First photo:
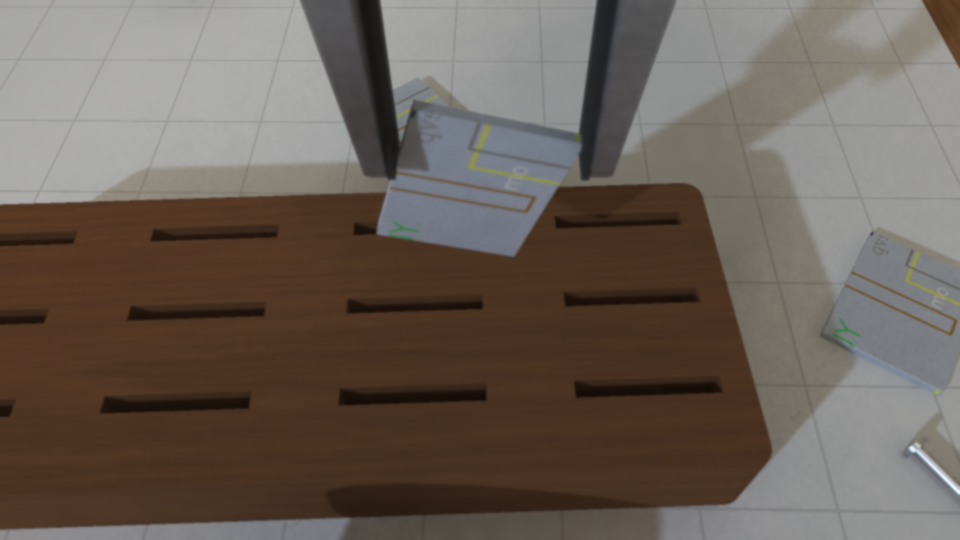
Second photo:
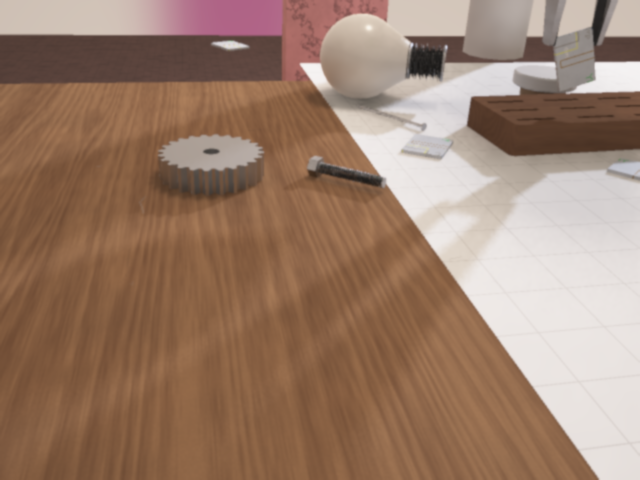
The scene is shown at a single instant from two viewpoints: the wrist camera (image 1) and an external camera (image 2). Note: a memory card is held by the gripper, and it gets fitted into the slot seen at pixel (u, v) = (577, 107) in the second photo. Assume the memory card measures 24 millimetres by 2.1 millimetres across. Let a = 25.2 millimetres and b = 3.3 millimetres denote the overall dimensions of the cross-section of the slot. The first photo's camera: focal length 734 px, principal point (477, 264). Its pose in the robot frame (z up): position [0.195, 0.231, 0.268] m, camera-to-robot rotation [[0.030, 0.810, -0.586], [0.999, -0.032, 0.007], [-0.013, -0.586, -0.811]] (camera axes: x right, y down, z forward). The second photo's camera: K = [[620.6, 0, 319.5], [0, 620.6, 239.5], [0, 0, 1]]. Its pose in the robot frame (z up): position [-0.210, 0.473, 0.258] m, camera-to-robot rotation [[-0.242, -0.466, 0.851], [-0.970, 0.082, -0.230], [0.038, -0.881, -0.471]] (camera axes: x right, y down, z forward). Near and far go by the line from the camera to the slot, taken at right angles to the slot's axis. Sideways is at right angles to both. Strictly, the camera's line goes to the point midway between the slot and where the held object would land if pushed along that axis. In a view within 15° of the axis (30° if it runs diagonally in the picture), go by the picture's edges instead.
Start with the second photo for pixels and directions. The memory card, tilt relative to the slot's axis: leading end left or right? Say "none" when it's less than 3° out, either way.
right
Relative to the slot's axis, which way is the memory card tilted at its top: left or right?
left
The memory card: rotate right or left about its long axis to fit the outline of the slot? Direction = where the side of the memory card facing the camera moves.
right
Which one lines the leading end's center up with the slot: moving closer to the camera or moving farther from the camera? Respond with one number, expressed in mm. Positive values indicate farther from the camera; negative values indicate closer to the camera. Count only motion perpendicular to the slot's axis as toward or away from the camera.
6
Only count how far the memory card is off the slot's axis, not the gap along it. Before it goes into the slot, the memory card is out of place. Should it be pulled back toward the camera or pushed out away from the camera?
Pushed out
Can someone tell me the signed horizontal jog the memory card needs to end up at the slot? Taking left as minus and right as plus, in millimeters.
+3 mm
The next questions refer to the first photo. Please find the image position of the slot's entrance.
(414, 303)
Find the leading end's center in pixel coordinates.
(446, 241)
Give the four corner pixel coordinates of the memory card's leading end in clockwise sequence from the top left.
(377, 224), (513, 246), (513, 257), (376, 234)
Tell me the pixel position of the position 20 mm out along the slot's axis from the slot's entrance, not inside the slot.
(404, 237)
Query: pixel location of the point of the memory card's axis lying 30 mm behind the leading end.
(496, 131)
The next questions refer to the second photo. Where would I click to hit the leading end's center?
(576, 85)
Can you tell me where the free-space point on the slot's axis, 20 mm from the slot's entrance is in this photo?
(585, 75)
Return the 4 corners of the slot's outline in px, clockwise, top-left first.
(558, 107), (593, 106), (596, 107), (561, 109)
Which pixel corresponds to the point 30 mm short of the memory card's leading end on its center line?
(572, 36)
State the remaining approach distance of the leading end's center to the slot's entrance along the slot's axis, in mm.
15 mm
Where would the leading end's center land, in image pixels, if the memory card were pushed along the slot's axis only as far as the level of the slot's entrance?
(571, 109)
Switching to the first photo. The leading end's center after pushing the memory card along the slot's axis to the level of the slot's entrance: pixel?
(450, 289)
